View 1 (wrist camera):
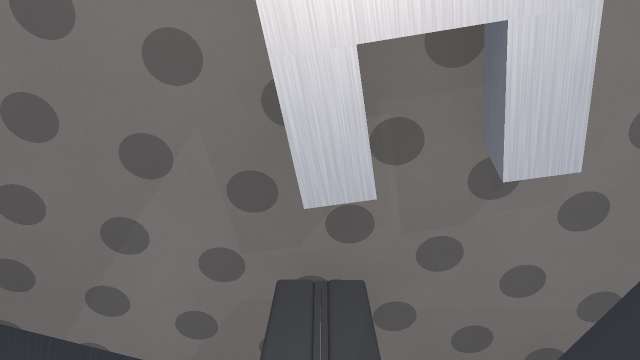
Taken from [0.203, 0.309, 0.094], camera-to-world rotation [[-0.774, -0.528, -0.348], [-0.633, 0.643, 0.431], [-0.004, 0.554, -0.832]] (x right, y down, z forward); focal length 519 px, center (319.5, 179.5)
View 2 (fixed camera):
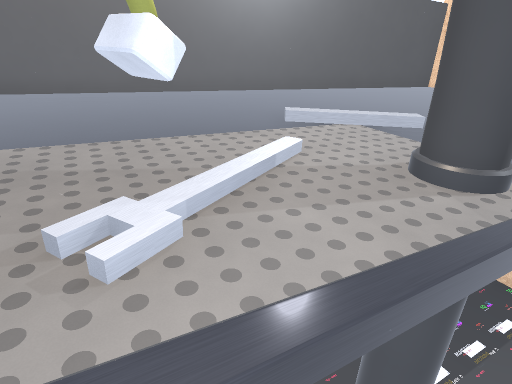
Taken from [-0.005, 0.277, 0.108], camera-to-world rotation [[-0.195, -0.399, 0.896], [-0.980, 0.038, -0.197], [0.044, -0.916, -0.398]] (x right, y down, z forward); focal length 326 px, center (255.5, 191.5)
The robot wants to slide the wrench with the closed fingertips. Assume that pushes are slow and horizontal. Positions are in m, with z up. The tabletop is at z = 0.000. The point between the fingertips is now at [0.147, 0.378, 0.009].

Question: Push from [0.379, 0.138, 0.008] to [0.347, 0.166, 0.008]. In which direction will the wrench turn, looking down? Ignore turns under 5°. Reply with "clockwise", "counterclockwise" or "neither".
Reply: neither
